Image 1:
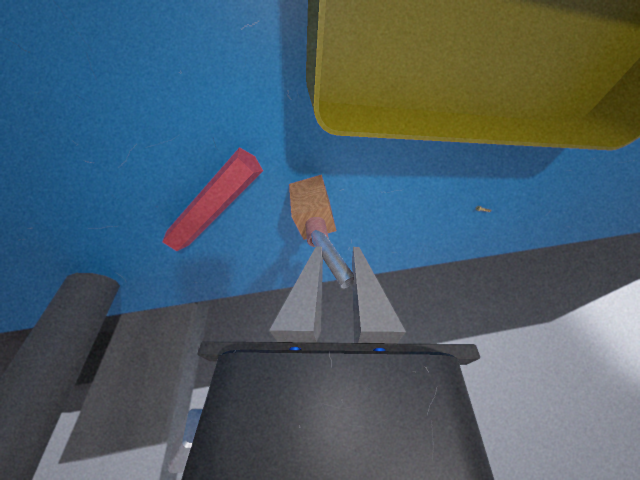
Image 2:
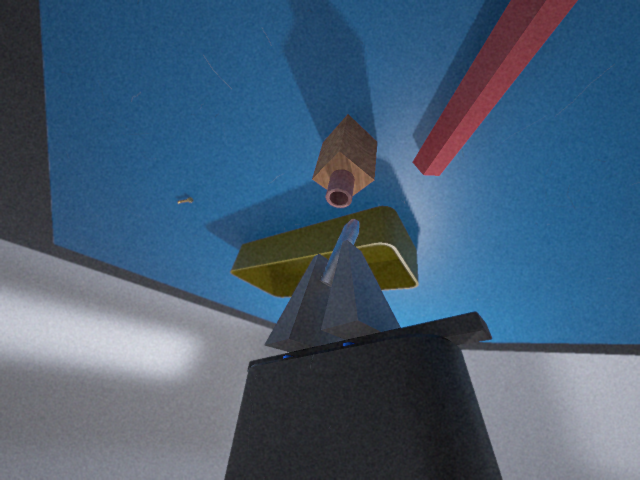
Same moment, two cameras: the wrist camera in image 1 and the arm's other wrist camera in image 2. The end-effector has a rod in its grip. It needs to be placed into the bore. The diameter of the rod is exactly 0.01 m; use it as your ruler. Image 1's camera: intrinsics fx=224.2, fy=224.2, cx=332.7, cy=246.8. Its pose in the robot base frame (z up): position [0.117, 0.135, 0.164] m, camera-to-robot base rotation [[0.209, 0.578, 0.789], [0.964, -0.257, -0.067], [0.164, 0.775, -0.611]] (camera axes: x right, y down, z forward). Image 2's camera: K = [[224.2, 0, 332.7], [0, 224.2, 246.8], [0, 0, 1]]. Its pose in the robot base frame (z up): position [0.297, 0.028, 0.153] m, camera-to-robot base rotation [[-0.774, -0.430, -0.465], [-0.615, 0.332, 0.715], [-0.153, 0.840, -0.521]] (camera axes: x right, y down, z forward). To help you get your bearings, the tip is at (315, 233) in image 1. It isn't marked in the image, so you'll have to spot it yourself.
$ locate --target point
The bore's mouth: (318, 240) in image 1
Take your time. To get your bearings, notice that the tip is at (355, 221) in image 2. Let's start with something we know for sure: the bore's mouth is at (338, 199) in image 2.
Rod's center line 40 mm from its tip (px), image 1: (345, 278)
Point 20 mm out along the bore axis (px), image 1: (321, 262)
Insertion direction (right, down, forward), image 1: [-0.16, -0.77, 0.61]
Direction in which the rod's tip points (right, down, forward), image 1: [-0.49, -0.69, 0.54]
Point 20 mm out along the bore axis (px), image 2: (333, 225)
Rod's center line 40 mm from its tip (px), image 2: (329, 279)
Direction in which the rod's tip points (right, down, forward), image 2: [0.40, -0.87, 0.29]
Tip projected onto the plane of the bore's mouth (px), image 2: (356, 213)
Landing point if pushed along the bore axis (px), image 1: (313, 226)
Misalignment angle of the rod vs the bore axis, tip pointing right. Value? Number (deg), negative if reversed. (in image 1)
-20
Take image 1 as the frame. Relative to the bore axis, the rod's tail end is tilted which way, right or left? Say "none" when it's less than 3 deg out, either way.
Right
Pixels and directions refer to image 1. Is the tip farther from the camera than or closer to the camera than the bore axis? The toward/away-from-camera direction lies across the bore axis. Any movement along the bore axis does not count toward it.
Closer
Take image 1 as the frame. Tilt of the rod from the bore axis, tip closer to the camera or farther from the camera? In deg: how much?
Closer, 1 deg
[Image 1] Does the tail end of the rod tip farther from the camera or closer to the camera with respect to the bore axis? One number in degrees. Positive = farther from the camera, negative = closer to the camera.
1
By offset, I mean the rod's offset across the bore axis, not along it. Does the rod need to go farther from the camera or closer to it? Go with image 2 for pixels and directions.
Closer to the camera, by 11 mm.
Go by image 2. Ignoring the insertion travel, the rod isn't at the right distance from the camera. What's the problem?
It's too far from the camera.
